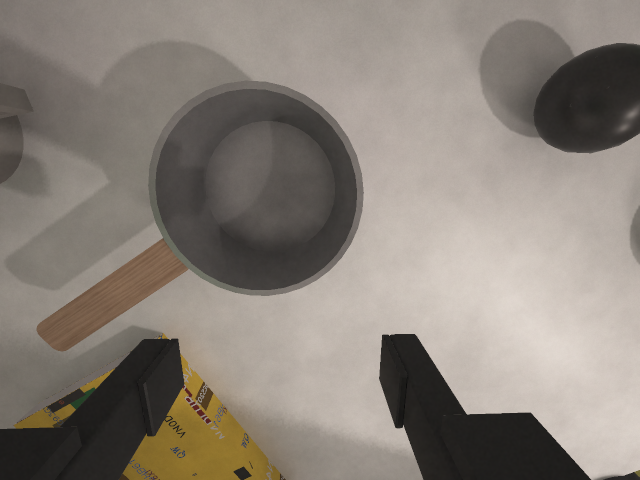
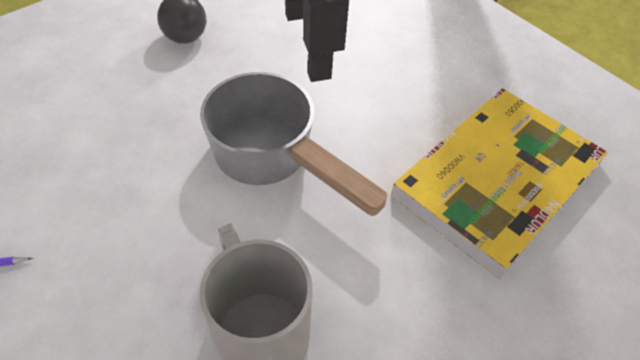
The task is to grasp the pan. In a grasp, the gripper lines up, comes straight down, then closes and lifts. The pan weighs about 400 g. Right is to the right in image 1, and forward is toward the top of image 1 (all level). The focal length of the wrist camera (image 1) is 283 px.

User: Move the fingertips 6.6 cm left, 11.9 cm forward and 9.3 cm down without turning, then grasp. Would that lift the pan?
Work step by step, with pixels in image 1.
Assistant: Open fingertips: (108, 77) and (239, 79)
Their height above the table: 2.2 cm
Way in: a finger hits the pan at (245, 80).
Answer: No
